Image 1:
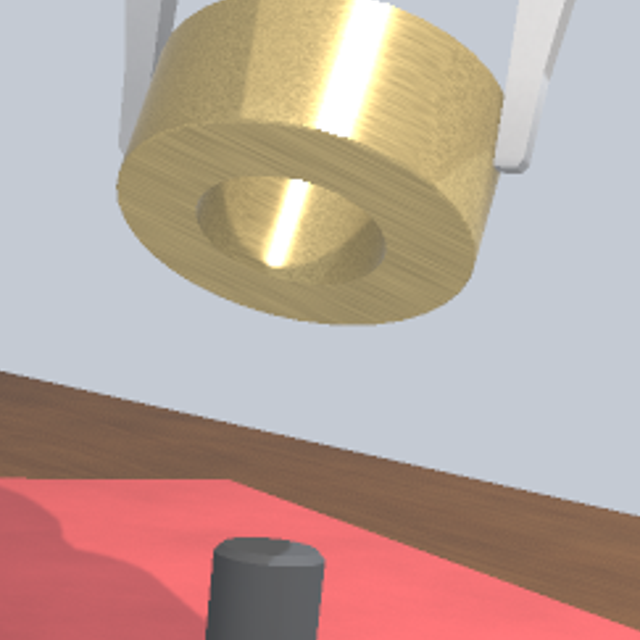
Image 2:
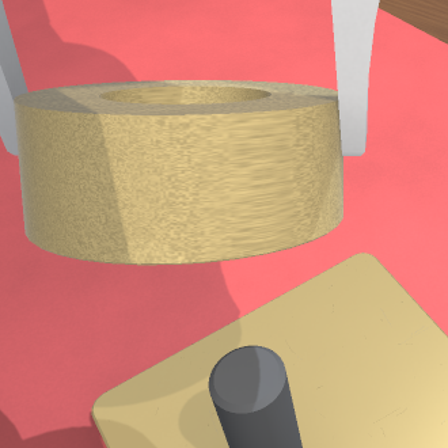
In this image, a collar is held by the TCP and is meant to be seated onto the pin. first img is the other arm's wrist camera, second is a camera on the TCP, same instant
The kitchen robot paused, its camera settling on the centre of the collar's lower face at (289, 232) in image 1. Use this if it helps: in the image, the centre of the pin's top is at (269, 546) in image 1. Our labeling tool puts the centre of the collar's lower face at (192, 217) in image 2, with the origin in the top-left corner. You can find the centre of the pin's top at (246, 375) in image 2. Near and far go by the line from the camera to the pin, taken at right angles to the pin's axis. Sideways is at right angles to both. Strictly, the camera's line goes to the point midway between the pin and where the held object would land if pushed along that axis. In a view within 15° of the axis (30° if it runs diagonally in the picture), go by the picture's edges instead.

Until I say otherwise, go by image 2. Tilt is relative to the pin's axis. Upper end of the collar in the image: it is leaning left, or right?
right
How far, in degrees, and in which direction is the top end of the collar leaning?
13.0° to the right
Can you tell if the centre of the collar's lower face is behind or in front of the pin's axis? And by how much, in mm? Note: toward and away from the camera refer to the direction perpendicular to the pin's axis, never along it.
4.1 mm behind
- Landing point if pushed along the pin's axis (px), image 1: (258, 540)
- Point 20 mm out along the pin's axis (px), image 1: (284, 404)
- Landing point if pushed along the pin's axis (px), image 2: (235, 360)
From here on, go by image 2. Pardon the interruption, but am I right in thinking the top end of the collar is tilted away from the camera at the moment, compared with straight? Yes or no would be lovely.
Yes
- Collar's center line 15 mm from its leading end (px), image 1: (318, 141)
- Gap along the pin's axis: 43.0 mm
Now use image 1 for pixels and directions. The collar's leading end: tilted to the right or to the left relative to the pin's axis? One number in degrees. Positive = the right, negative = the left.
-10.3
